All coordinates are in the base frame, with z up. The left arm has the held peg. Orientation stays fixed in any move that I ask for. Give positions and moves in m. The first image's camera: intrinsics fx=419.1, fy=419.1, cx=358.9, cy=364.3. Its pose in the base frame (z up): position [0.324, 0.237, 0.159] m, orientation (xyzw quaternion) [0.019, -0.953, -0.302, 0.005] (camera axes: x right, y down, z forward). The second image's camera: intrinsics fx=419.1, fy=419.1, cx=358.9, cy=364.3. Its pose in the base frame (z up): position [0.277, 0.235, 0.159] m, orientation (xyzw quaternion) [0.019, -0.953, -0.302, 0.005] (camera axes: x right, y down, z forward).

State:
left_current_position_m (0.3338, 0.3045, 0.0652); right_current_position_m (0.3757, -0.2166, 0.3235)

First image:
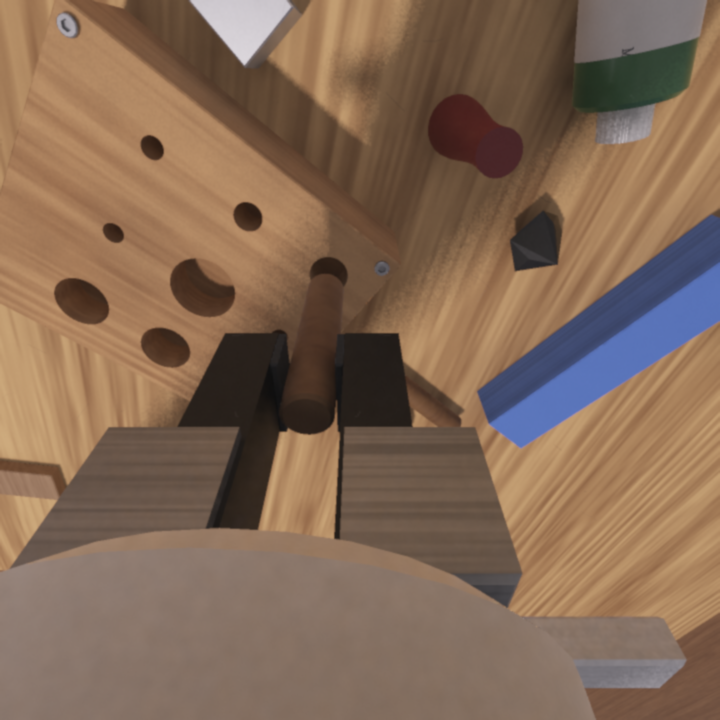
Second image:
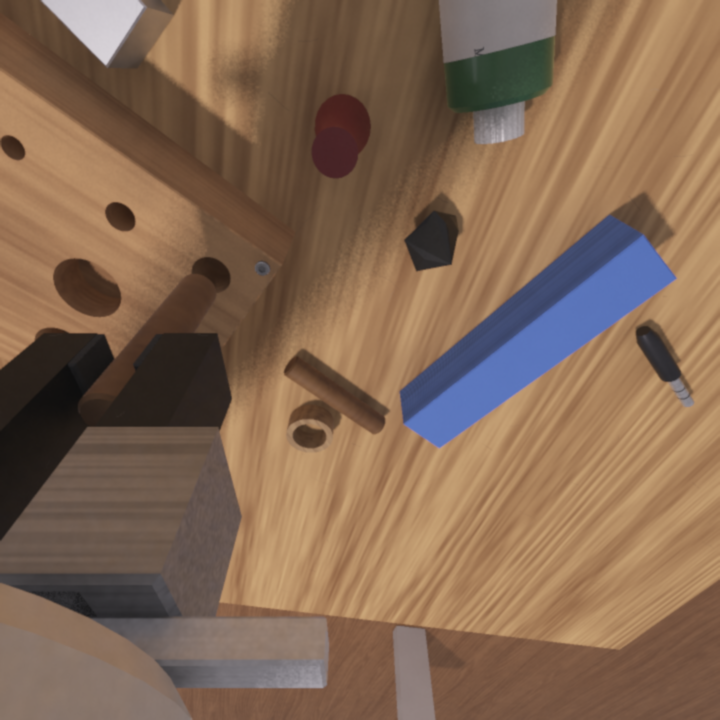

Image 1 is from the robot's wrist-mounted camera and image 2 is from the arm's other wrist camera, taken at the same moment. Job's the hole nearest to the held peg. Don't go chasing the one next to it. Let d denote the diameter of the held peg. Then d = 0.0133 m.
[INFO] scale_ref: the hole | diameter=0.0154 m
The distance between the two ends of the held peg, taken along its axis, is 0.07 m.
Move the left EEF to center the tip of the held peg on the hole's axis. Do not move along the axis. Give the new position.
(0.3337, 0.3053, 0.0652)

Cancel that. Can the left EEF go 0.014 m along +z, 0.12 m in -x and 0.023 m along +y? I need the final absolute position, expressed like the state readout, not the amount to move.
(0.2138, 0.3275, 0.0792)
